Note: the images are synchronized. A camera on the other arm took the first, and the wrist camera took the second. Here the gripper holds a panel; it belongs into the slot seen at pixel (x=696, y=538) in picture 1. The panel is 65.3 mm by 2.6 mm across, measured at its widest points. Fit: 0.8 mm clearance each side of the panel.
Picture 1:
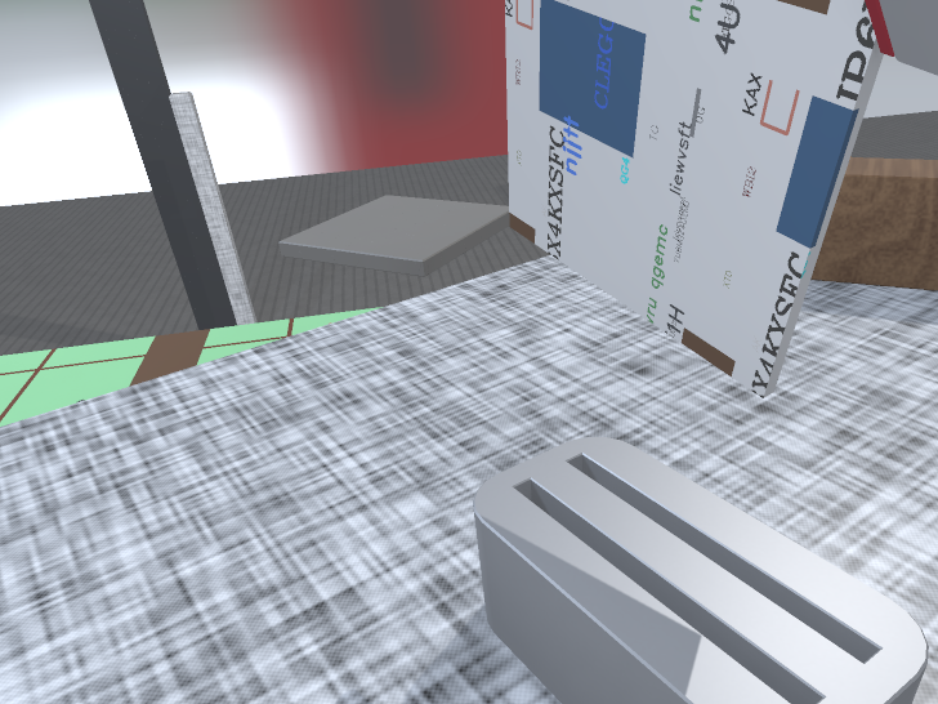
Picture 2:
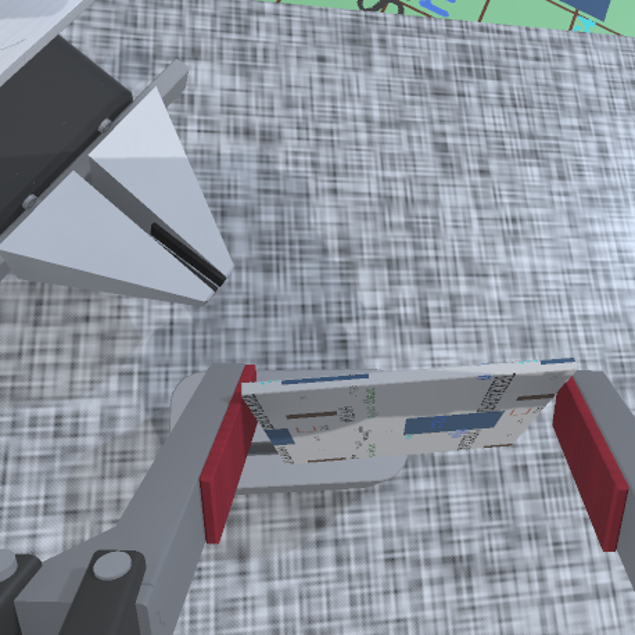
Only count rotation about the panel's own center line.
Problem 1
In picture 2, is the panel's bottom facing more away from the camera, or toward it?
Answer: Away
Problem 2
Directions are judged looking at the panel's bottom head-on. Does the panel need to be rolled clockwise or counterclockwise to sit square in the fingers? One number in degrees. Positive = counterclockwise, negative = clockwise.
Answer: 6
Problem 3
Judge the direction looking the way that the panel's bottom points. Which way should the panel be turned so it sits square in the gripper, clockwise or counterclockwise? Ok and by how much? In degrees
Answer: Clockwise, 6 degrees
